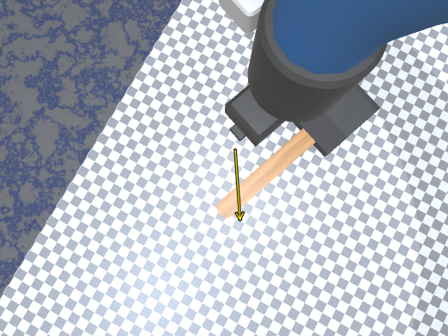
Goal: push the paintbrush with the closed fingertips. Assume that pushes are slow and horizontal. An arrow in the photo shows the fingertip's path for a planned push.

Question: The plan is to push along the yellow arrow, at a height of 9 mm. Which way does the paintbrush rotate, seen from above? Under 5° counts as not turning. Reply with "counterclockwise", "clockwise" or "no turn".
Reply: counterclockwise
